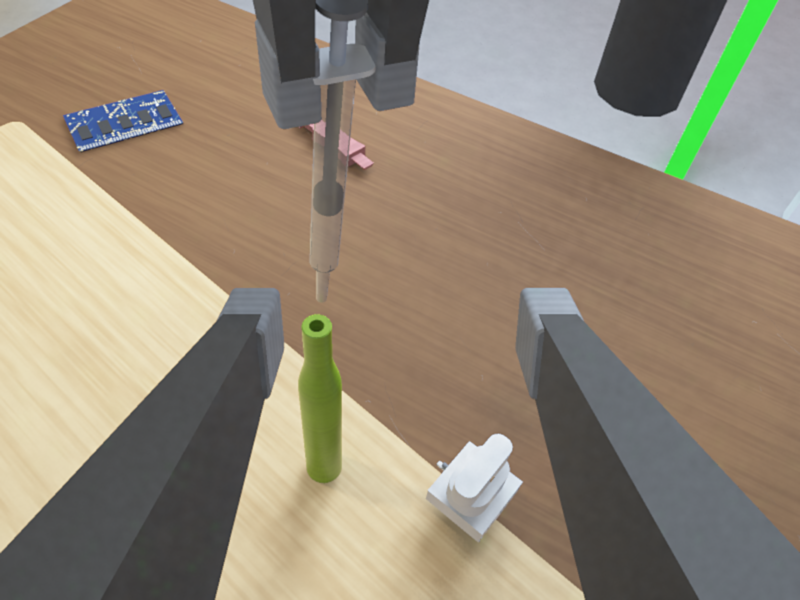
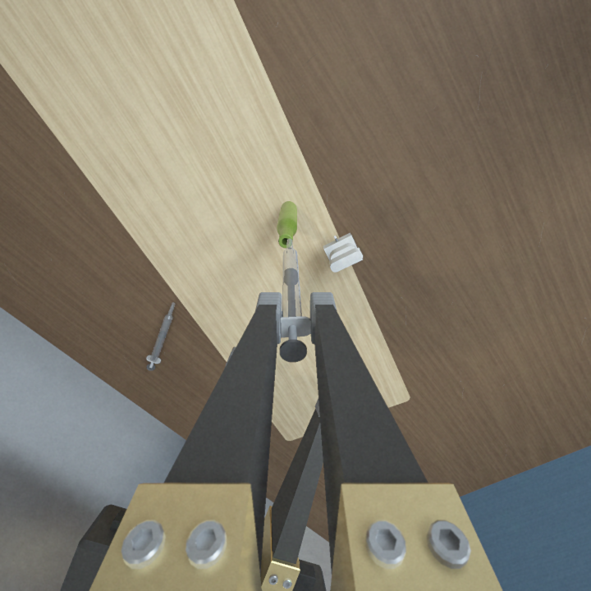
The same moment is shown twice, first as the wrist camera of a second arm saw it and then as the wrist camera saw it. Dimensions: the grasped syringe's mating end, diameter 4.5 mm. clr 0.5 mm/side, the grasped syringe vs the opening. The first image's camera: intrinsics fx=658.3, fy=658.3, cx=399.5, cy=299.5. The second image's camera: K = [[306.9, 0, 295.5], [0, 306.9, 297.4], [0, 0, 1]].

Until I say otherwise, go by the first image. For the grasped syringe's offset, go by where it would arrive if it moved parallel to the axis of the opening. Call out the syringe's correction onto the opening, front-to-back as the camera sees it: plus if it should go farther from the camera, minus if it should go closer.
-4.2 mm
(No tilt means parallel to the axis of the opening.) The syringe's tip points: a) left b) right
a
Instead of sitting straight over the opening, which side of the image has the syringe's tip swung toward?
Left
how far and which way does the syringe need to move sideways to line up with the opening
2.2 mm left
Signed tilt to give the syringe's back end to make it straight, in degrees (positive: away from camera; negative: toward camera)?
+5.4°
